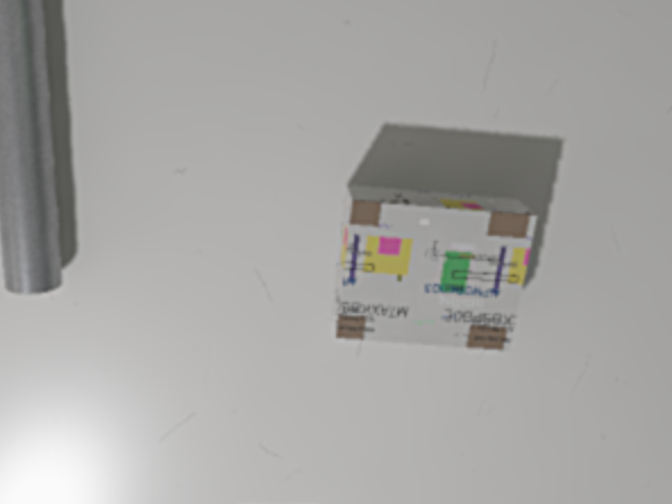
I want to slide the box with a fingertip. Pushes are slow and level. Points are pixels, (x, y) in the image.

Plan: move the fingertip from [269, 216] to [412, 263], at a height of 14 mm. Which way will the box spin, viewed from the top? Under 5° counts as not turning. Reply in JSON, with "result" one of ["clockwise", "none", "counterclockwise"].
{"result": "none"}
